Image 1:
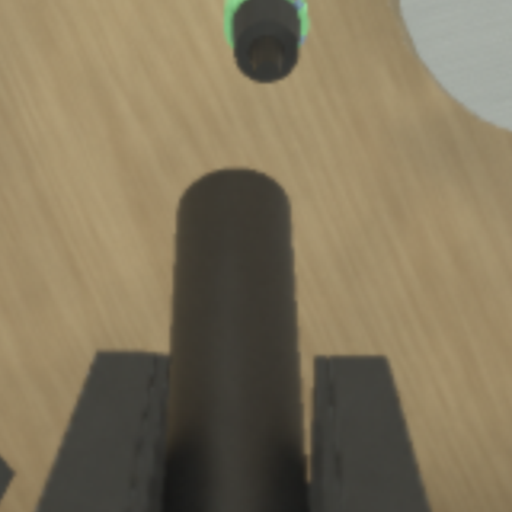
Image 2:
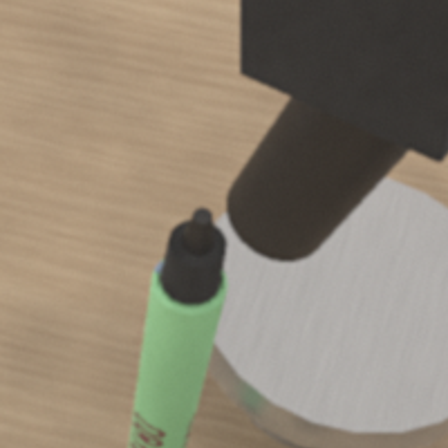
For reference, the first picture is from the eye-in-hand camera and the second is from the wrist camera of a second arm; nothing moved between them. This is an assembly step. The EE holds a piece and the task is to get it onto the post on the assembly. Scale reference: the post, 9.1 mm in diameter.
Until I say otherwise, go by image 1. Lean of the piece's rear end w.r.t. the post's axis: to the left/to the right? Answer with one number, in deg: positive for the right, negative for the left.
+1.1
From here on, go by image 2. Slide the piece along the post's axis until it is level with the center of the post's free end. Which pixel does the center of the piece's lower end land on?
(257,276)
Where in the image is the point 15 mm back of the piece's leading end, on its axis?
(332,144)
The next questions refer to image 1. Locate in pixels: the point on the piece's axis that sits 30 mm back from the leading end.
(235,445)
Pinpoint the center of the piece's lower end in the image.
(234,211)
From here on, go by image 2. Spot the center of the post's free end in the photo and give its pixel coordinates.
(203,215)
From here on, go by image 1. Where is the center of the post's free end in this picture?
(267,71)
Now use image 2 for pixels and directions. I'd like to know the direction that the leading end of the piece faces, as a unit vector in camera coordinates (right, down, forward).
[-0.22, 0.38, 0.90]
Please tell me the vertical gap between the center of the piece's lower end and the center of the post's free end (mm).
12.9 mm
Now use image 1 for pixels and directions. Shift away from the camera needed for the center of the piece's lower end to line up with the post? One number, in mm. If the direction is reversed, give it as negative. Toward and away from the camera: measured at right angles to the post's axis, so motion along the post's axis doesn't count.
-11.0
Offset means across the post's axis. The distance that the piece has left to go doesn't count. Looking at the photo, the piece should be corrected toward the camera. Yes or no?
Yes
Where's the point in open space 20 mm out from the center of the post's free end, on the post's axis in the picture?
(269,146)
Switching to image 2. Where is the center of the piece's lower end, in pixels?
(276,214)
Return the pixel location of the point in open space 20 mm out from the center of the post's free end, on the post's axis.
(223,110)
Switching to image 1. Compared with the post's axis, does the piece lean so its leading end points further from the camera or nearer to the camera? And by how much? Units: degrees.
Nearer, 13.6°
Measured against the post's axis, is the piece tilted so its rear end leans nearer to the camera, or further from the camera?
Further
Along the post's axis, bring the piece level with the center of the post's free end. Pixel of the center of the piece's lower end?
(235,158)
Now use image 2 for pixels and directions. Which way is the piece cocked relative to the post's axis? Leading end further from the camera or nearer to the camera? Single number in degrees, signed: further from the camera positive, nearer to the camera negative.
+4.1
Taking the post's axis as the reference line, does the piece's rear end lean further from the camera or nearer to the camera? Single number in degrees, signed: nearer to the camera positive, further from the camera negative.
+4.1
